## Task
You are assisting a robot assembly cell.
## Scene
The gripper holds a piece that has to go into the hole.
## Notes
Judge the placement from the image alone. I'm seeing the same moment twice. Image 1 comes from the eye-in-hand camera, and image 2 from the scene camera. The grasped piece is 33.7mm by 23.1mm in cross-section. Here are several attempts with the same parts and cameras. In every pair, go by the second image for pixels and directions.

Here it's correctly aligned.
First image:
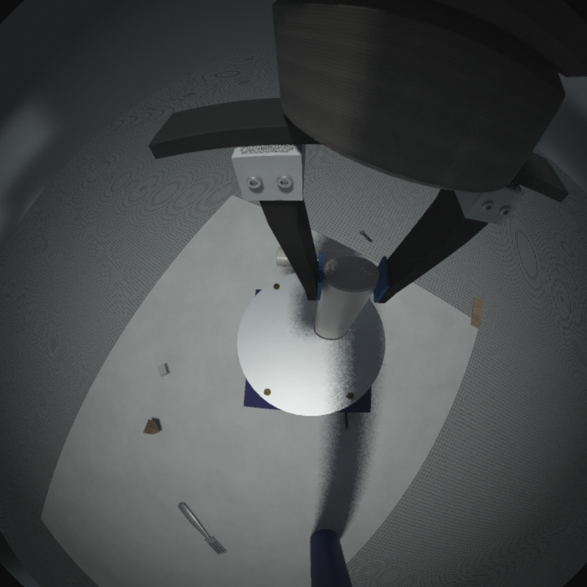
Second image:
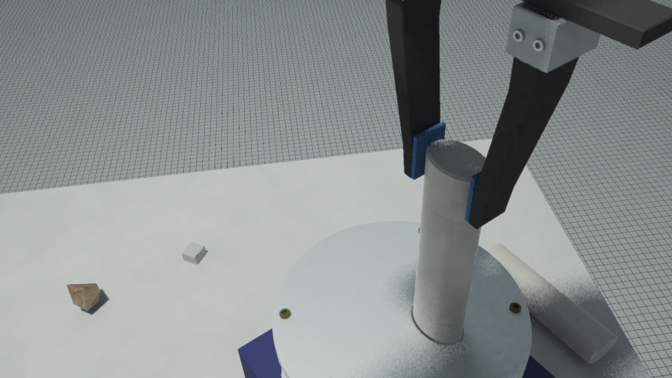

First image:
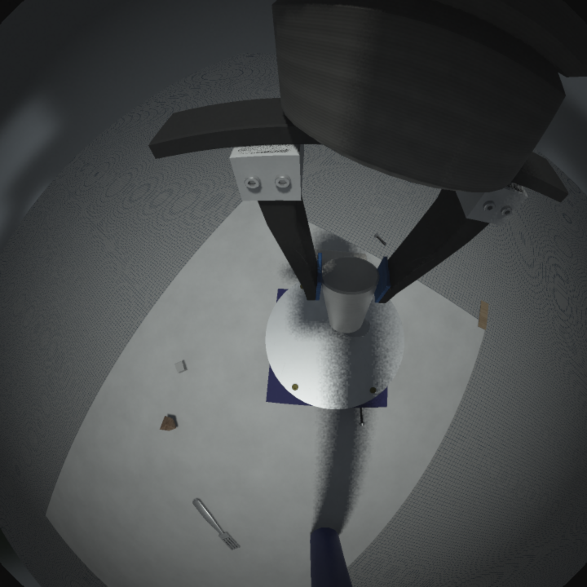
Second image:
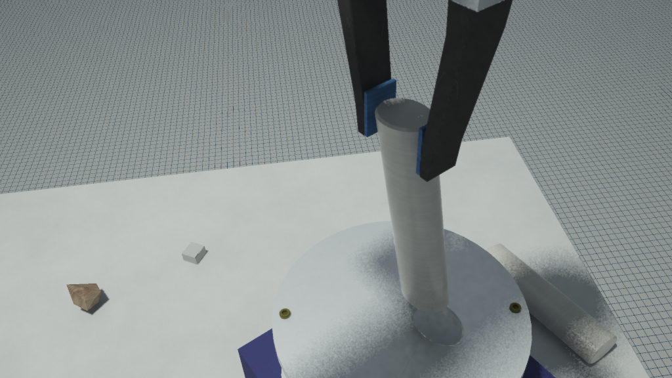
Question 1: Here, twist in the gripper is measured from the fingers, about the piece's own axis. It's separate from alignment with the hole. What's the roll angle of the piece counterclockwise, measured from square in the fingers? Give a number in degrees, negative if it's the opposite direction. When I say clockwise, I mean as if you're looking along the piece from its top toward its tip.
-4

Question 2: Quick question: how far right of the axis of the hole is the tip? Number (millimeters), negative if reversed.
-8.9

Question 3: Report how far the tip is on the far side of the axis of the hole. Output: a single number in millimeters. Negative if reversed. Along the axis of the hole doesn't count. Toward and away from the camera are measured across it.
8.3

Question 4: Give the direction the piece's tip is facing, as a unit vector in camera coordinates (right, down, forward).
[0.17, 0.78, 0.61]
